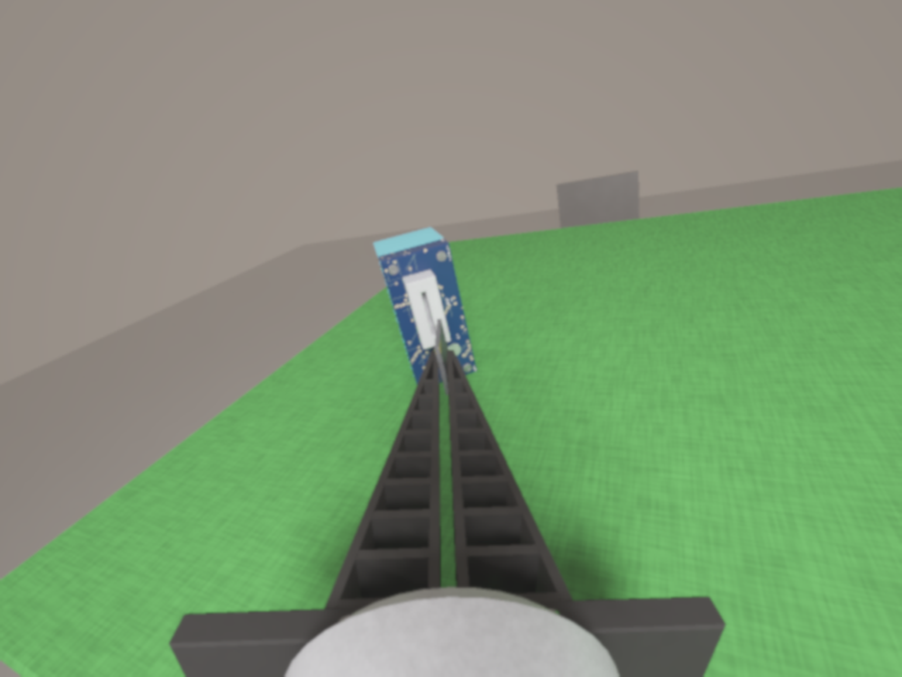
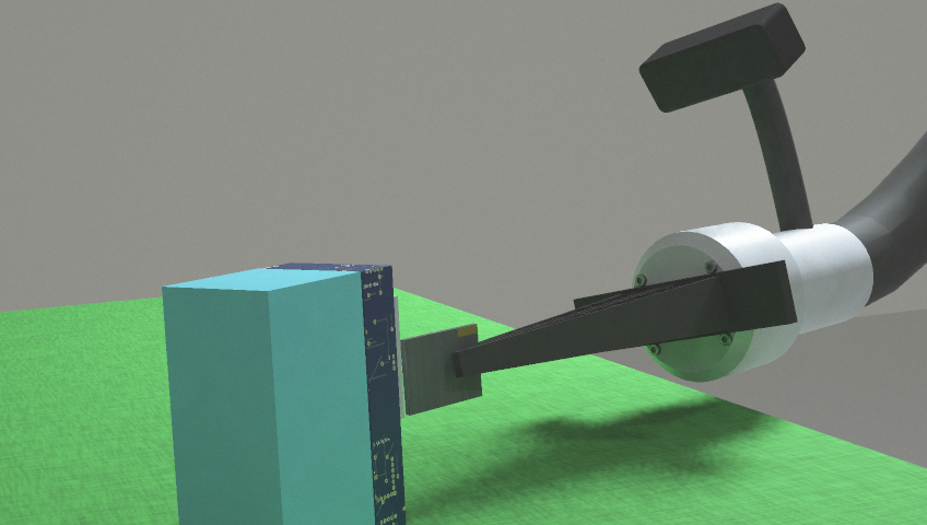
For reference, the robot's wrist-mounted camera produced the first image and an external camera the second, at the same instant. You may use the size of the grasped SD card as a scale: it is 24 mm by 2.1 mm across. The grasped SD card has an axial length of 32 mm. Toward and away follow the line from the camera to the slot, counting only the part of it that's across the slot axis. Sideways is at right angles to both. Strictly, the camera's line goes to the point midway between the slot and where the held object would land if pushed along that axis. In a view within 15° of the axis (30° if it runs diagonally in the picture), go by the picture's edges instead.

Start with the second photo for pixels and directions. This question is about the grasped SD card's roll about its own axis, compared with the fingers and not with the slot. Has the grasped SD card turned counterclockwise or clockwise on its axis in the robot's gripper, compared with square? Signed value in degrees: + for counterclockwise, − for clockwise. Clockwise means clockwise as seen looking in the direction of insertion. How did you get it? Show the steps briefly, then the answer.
Across its leading end, its midline runs from (401, 340) to (407, 415)
Square in the fingers, that would run from (397, 340) to (412, 415)
So it's rolled about 11° counterclockwise
Answer: 11
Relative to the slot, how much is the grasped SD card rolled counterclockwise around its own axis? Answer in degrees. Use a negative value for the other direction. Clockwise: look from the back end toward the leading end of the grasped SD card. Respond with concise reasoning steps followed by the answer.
Across its leading end, its midline runs from (401, 340) to (407, 415)
Matched to the slot, that would run from (402, 340) to (407, 415)
So it's rolled about 1° clockwise
Answer: -1
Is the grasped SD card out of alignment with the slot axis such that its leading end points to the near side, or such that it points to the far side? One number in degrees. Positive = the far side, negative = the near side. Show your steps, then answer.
Leading end at (404, 377)
20 mm back along its center line: (451, 366)
If it were straight, that would be at (440, 366)
The difference has a component of 11.4 px to the near side
At about 2.51 px/mm, that's 11.4 / 2.51 = 4.5 mm
Its back end leans asin(4.5 / 20) = 13° that way, so its leading end points to the far side
Answer: 13
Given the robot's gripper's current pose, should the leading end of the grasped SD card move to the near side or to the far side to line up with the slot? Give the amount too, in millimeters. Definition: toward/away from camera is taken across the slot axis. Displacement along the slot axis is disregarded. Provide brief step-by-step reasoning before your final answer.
The second photo: leading end at (404, 377), slot at (381, 355)
The first photo: leading end at (444, 340), slot at (429, 314)
Let g be the gap along the axis, d the offset away from the second photo's camera, and s the offset downward in the second photo
s ≈ 8.7 mm
In the second photo it looks 5.0 mm out along the axis: 0.62 g - 0.79 d + 0.01 s = 5.0
In the first photo it looks 15.1 mm out along the axis: 0.37 g + 0.46 d + 0.81 s = 15.1
Solving: g = 14.9 mm, d = 5.5 mm
Answer: near side, 5.5 mm
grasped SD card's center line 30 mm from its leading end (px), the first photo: (442, 369)
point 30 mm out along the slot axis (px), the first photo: (440, 335)
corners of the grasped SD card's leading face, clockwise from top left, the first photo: (437, 318), (441, 318), (451, 361), (447, 361)
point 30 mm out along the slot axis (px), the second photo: (437, 339)
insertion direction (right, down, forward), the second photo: [-0.55, 0.12, -0.83]
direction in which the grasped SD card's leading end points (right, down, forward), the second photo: [-0.72, 0.13, -0.68]
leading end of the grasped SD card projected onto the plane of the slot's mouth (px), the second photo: (376, 386)
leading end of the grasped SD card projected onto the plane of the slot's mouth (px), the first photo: (438, 329)
